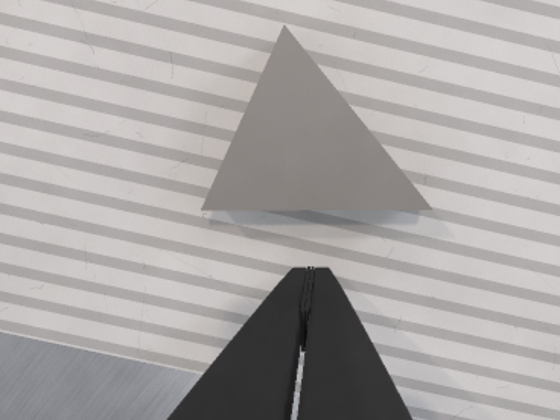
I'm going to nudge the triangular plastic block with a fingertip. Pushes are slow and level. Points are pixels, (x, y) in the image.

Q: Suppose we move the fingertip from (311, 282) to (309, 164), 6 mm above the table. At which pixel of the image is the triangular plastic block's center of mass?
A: (308, 147)

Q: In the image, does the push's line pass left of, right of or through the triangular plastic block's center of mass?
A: Through it

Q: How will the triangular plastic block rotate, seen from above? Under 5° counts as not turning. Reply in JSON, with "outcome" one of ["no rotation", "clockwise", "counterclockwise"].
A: {"outcome": "no rotation"}
